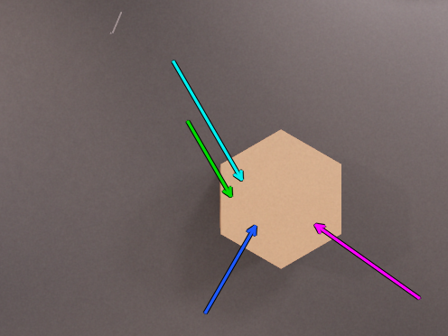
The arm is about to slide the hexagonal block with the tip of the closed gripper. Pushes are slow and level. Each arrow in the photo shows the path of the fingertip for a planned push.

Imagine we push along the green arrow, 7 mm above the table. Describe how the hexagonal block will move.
It slides, and turns counterclockwise by about 35° (seen from above).
